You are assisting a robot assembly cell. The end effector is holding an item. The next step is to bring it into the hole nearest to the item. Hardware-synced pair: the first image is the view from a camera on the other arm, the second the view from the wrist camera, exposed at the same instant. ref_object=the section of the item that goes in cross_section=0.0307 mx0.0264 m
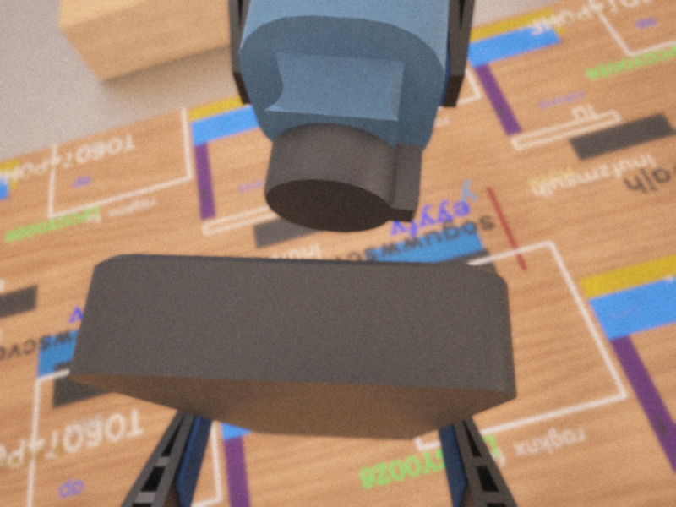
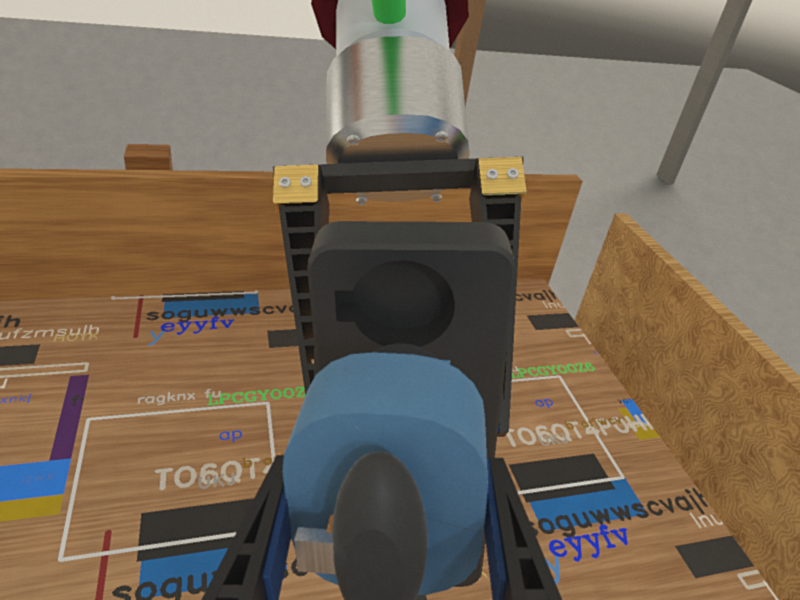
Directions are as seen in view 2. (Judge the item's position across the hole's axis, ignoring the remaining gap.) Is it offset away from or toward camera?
Away
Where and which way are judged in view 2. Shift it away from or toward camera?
Toward
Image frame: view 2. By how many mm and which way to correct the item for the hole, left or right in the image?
0.8 mm left
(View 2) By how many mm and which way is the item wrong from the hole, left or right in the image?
0.8 mm right
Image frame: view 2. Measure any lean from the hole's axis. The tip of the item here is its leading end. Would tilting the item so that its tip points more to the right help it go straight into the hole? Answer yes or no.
no
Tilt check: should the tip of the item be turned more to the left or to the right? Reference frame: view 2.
left
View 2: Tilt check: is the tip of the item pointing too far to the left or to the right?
right
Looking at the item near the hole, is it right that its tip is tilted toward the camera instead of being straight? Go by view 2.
No
